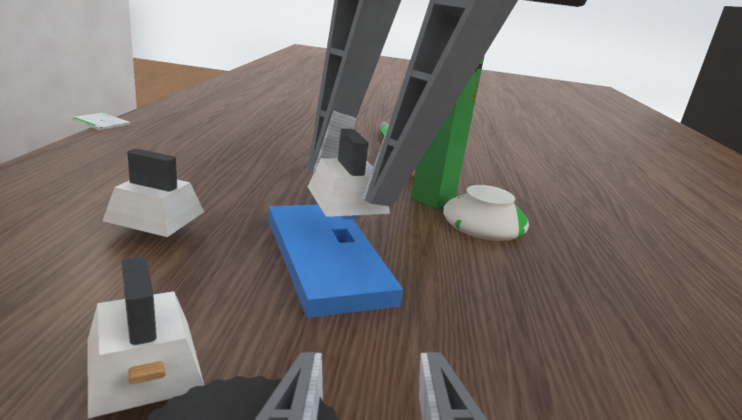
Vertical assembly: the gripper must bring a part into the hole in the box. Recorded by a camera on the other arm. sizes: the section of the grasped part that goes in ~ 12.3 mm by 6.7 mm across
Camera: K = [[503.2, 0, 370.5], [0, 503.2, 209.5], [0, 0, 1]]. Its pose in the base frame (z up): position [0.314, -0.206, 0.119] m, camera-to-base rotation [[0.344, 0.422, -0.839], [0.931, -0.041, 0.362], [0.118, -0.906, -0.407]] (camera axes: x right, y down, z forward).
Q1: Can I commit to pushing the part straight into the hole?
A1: Yes. It's lined up and straight, so push it straight in.
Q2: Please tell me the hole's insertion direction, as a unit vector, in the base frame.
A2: [0.00, 0.00, -1.00]
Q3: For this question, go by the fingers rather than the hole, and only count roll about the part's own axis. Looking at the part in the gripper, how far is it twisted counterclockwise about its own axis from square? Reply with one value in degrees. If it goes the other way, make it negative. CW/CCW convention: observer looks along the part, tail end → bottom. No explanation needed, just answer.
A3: -22
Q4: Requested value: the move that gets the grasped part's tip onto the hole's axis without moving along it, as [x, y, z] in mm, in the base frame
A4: [0.1, 0.0, 0.0]
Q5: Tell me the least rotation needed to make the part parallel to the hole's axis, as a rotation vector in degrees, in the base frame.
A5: [0, 0, 0]
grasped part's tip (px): [345, 213]
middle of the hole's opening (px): [343, 235]
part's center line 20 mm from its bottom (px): [350, 172]
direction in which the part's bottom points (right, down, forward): [-0.12, 0.91, 0.41]
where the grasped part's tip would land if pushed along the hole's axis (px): [343, 235]
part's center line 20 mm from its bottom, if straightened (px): [350, 172]
